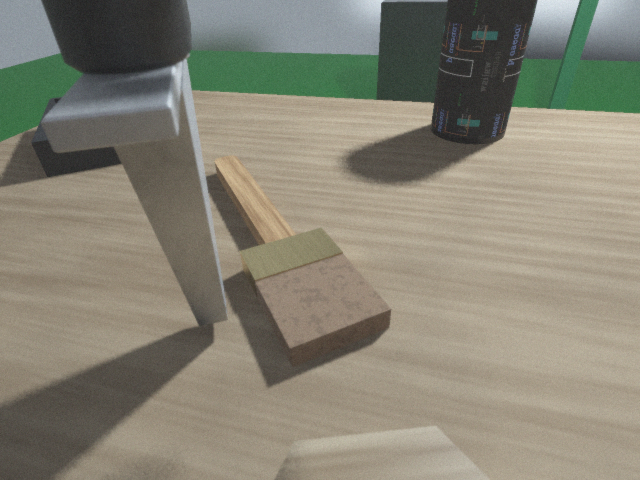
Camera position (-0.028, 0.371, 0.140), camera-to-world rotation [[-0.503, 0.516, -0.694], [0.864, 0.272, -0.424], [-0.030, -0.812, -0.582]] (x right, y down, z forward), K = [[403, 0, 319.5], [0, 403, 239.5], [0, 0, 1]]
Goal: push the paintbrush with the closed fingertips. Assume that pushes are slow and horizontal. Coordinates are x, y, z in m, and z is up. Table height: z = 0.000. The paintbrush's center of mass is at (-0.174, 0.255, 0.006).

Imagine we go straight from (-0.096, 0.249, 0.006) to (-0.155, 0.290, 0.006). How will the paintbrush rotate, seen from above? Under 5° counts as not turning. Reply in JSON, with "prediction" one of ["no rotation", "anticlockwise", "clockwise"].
{"prediction": "anticlockwise"}
